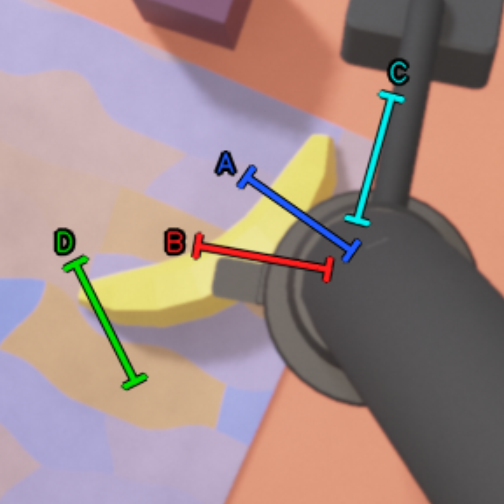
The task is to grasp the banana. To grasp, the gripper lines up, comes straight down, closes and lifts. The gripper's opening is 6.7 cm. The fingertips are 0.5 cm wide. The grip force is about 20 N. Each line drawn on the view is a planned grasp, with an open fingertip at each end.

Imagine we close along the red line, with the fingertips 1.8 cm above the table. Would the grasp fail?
Yes.
